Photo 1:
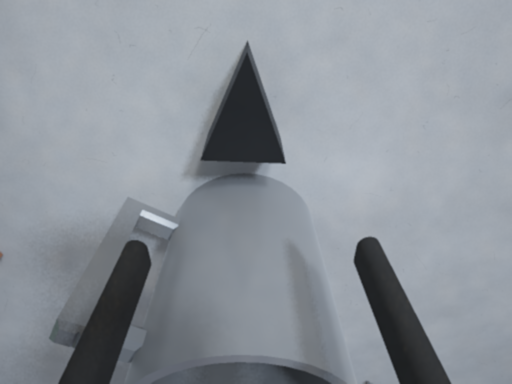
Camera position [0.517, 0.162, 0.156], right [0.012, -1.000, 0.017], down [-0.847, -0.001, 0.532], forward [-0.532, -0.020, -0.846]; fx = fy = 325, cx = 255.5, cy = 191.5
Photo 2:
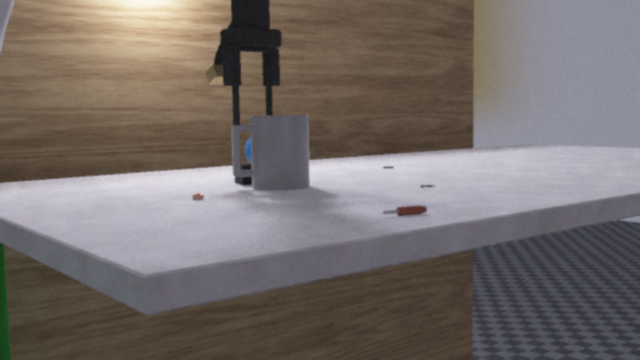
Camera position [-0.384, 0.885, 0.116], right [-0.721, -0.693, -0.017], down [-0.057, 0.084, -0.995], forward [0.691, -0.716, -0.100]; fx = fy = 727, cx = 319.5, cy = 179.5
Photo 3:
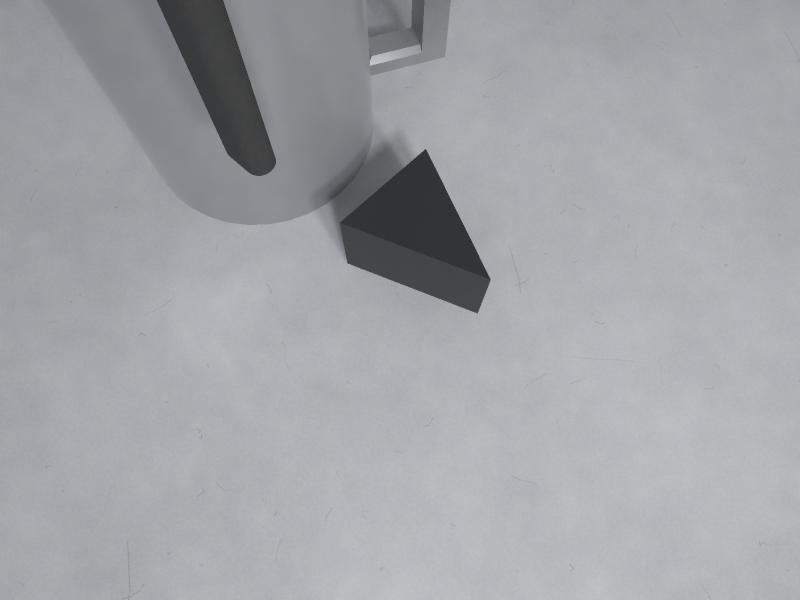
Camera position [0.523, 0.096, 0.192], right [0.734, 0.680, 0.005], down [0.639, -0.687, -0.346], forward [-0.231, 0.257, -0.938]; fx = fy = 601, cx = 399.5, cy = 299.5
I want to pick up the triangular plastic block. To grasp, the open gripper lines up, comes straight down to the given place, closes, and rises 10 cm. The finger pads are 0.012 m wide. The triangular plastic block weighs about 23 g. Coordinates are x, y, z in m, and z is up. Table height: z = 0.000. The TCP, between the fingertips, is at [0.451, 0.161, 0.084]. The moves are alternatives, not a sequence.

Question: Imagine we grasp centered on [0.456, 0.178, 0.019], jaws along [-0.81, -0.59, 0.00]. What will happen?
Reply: A finger hits the mug on the way in.

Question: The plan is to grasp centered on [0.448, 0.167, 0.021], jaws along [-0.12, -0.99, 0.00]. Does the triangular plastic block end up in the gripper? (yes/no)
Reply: no

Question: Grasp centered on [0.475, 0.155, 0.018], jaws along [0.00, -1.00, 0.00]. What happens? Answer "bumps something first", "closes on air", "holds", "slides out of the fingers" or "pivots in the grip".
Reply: holds

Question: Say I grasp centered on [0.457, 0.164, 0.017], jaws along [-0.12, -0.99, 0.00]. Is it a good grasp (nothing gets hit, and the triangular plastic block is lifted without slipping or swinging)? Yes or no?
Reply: Yes

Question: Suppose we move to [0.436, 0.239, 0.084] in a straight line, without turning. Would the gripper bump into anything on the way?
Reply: No

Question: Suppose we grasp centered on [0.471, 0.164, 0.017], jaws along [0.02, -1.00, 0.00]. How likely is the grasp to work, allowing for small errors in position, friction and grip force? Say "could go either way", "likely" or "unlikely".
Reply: likely
